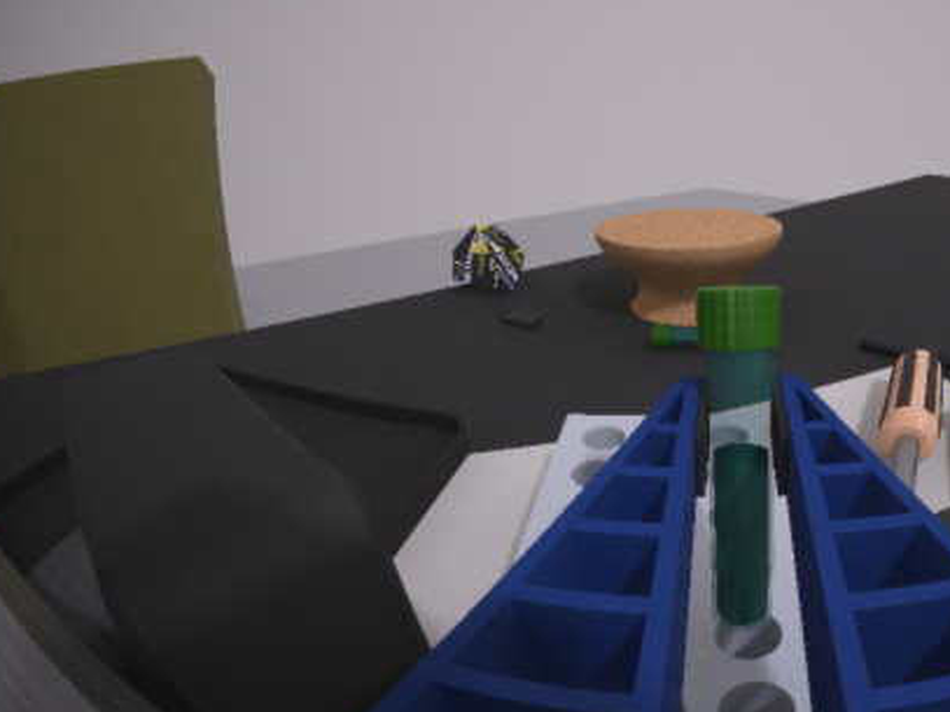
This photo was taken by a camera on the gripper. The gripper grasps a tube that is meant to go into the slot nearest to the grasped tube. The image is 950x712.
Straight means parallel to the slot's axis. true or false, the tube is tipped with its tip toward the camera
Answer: true
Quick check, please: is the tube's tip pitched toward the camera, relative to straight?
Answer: Yes
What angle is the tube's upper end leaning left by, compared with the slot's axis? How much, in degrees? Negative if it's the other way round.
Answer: 1
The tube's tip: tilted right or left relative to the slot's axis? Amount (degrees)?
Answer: Right, 1 degree
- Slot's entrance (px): x=748, y=633
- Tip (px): x=742, y=615
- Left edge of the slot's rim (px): x=713, y=632
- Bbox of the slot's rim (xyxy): [713, 609, 782, 659]
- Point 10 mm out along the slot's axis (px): x=749, y=603
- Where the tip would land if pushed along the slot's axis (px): x=742, y=633
